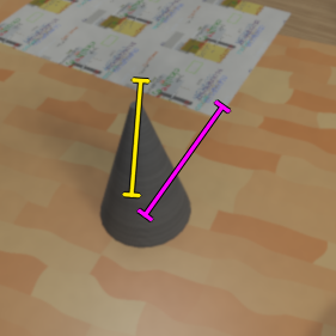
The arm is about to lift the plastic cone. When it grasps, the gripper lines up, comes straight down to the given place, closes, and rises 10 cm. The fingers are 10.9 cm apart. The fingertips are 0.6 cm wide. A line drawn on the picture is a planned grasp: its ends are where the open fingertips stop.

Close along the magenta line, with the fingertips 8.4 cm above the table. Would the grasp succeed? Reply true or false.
false
